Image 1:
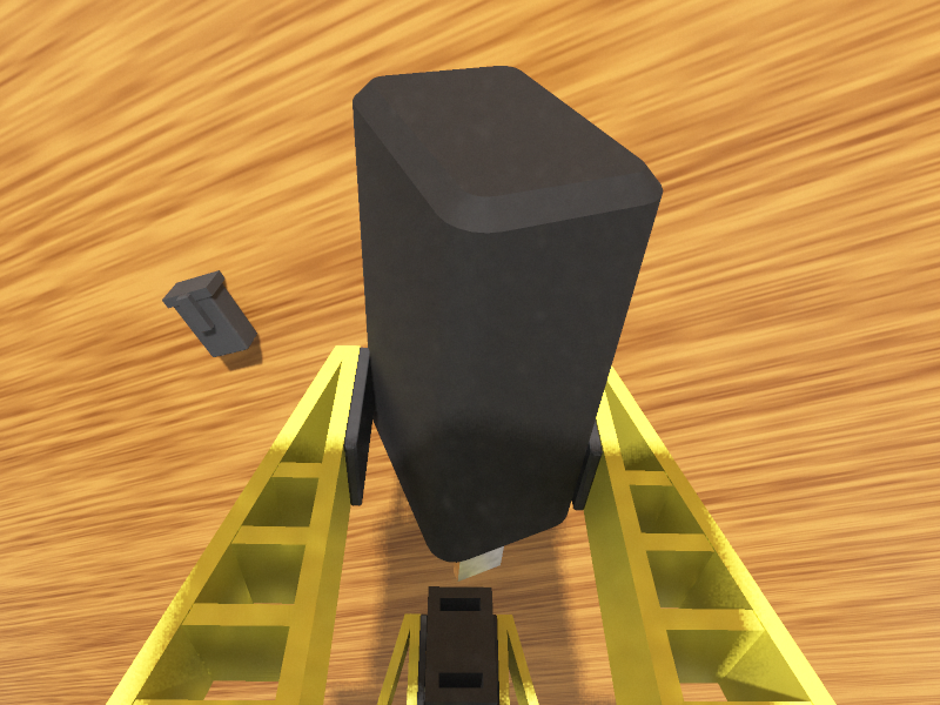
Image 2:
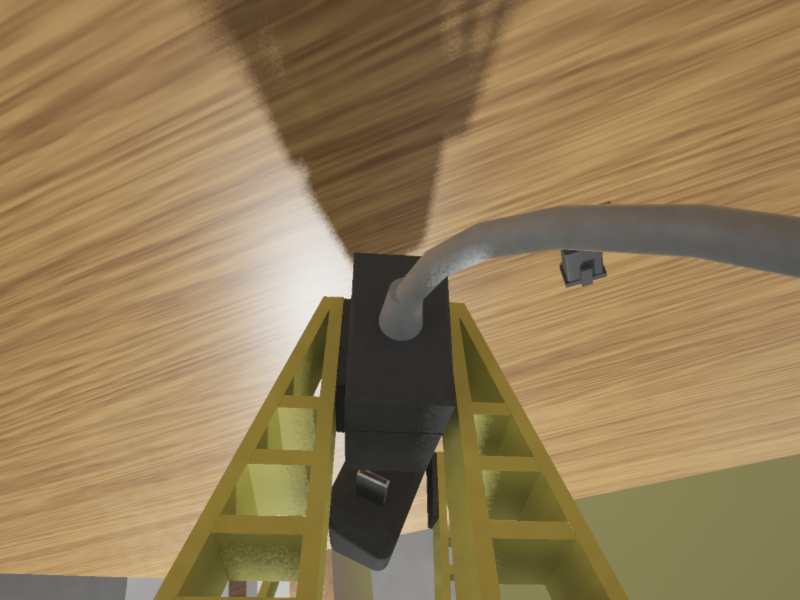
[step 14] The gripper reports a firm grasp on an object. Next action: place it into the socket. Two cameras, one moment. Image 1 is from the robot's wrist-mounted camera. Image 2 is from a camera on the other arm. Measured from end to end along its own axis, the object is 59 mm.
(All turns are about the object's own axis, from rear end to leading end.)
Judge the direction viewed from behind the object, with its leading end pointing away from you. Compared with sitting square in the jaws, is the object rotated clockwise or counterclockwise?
counterclockwise

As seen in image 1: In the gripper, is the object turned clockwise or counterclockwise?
counterclockwise

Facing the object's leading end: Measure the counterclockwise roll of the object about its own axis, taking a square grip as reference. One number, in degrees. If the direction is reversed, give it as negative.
-23

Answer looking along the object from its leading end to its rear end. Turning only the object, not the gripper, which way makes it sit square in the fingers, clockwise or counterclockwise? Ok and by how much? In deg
23° counterclockwise
